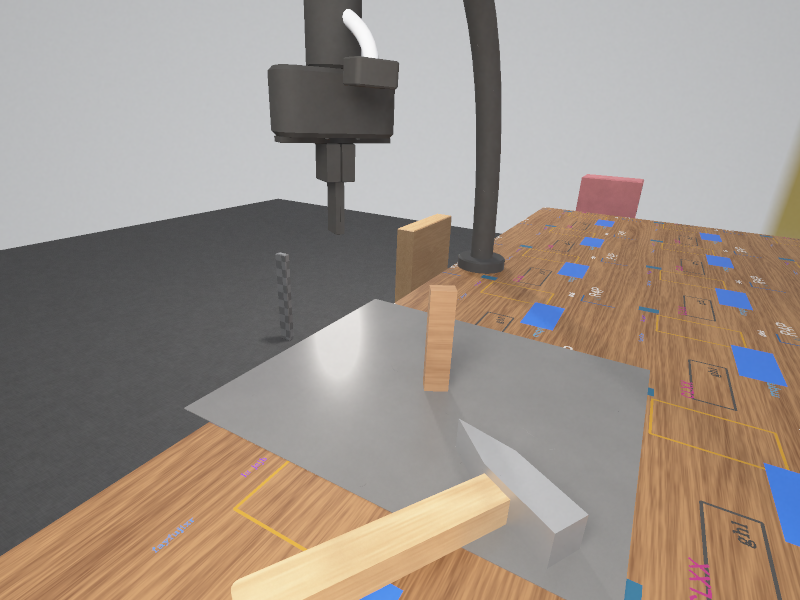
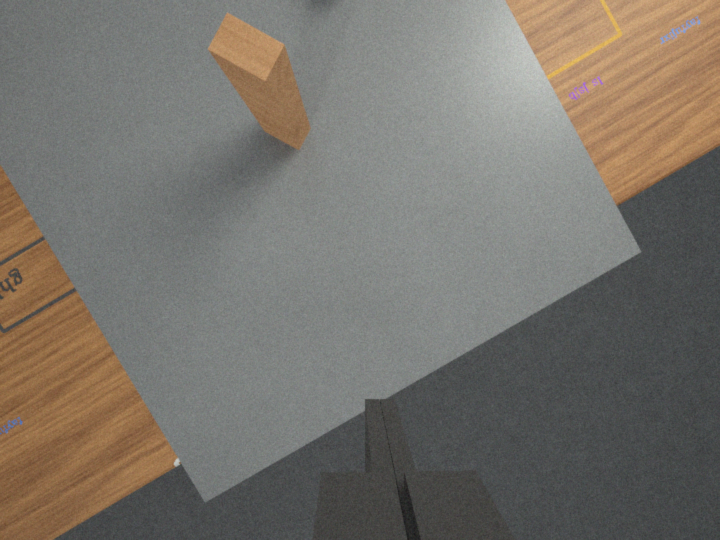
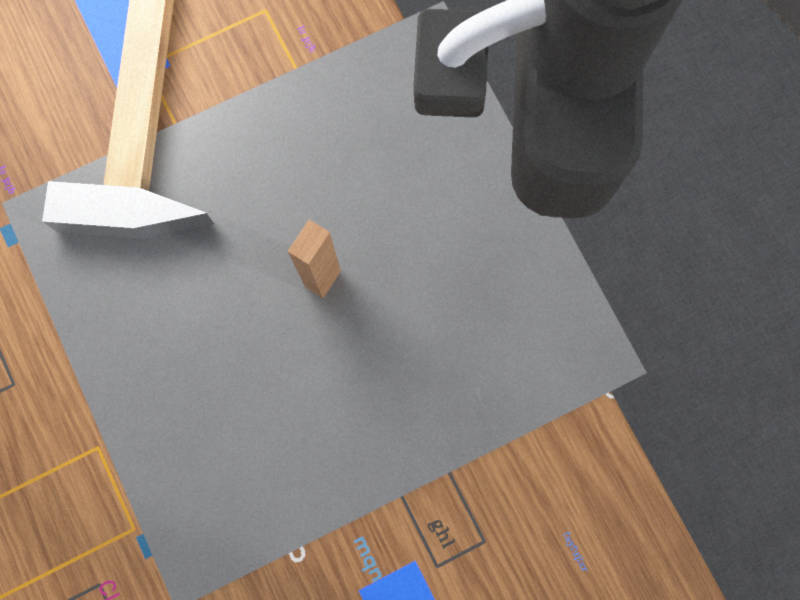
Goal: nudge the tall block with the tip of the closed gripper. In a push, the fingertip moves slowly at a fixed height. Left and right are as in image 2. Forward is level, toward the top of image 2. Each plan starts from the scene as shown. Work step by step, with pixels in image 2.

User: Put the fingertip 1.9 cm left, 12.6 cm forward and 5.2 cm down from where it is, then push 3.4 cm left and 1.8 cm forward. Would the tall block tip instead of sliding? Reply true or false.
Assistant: Center of mass: [272, 98]
Path: [331, 113] to [257, 72]
The push is 8.7 cm up, and the edge of the base is 1.3 cm past the center of mass.
Tipping takes table friction over about 0.1, and most tables have more.
Answer: true

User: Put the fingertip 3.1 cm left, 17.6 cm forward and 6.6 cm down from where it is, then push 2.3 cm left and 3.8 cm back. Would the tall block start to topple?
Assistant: Center of mass: [272, 98]
Path: [306, 18] to [259, 96]
The push is 7.4 cm up, and the edge of the base is 0.8 cm past the center of mass.
Tipping takes table friction over about 0.1, and most tables have more.
Answer: Yes
